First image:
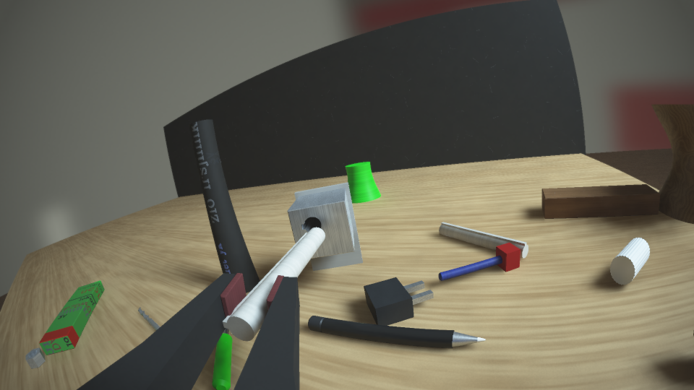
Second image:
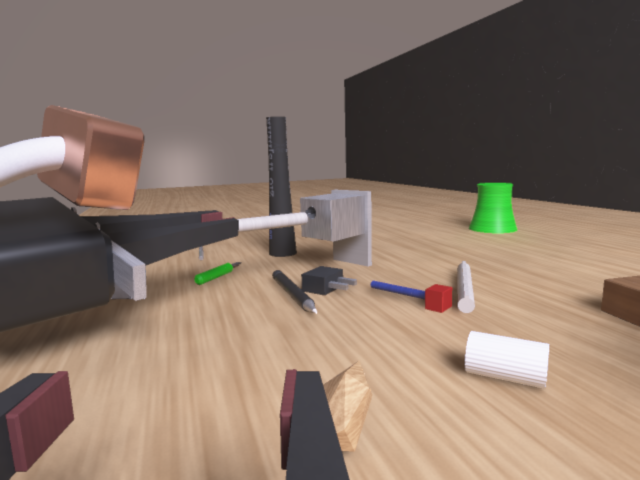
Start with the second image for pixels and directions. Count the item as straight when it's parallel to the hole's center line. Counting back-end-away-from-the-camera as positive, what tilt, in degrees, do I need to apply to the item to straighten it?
-10 degrees
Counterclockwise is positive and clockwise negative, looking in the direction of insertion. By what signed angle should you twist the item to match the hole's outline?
+10°
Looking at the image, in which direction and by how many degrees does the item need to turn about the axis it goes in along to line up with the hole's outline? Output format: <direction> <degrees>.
counterclockwise 10
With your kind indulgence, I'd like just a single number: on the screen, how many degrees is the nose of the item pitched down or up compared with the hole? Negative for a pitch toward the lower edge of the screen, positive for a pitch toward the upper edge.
-3°
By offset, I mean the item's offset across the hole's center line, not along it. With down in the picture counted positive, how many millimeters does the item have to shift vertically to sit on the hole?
-3.4 mm
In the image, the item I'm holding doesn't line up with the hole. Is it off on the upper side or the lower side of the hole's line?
lower
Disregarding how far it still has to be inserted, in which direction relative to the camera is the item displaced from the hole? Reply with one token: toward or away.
toward
